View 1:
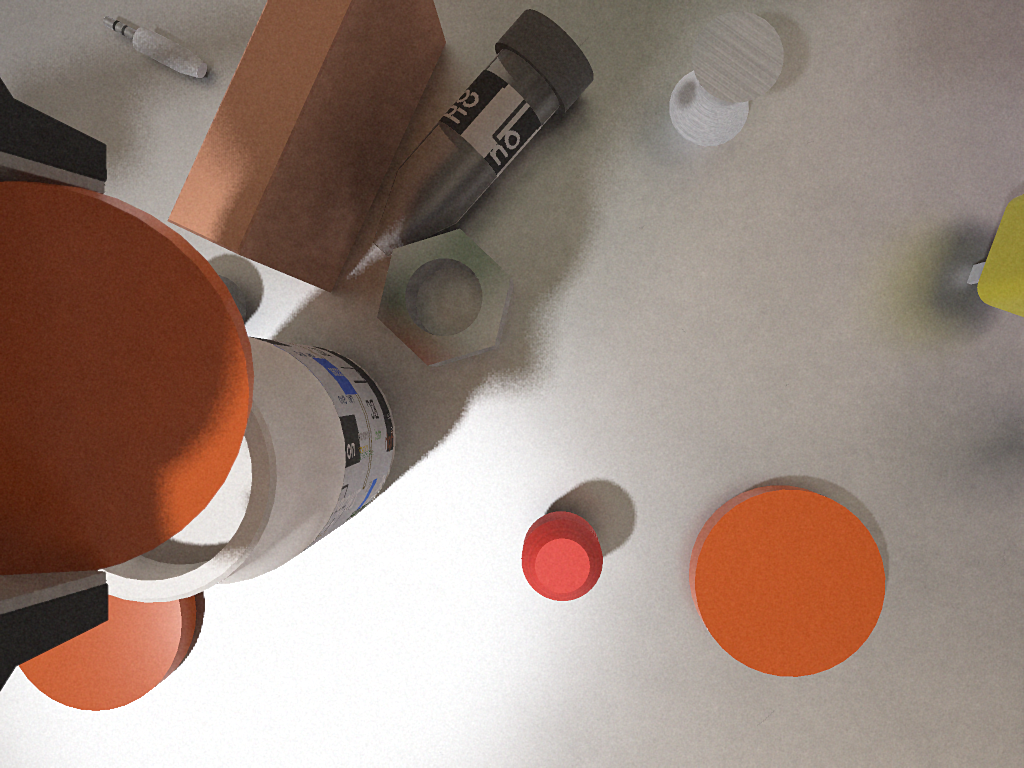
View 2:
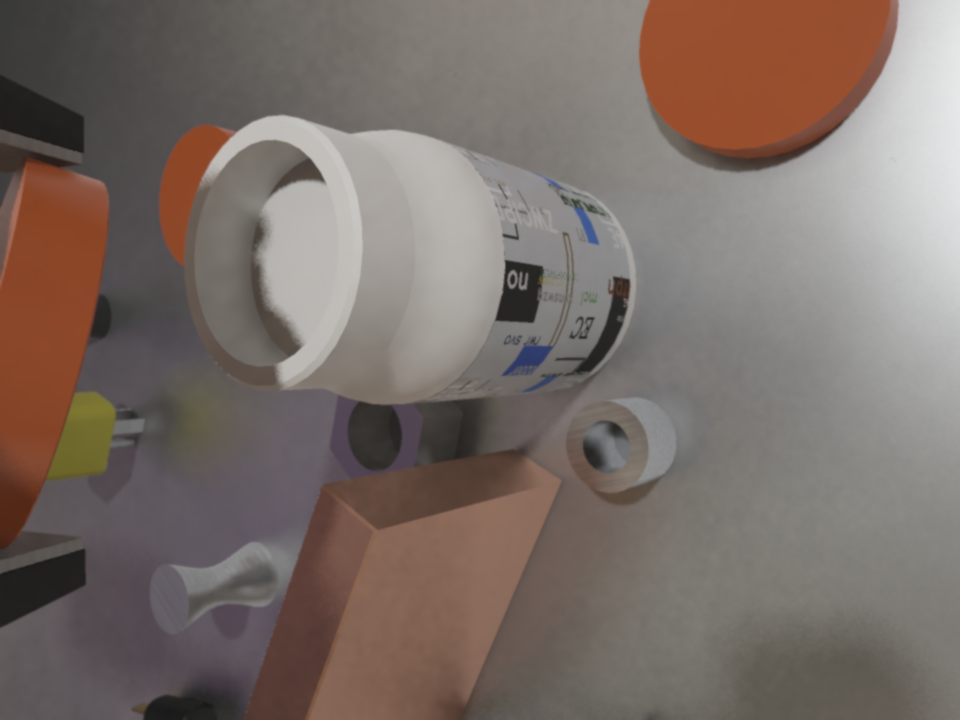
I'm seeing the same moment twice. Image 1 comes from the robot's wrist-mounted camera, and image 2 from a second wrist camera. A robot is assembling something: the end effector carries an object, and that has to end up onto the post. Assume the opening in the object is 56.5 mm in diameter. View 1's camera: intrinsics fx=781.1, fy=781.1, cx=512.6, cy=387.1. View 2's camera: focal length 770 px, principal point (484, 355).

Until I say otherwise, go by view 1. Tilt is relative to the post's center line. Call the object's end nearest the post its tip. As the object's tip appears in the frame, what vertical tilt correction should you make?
Tip tilted down
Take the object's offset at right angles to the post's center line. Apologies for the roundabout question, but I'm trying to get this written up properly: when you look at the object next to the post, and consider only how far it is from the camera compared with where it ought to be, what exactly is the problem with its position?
It's too close to the camera
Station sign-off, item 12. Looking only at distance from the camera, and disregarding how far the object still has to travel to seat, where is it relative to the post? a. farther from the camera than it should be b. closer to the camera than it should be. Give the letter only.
b
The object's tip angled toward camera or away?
away
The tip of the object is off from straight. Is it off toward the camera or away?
away
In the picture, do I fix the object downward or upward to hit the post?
Fix it downward in the picture.
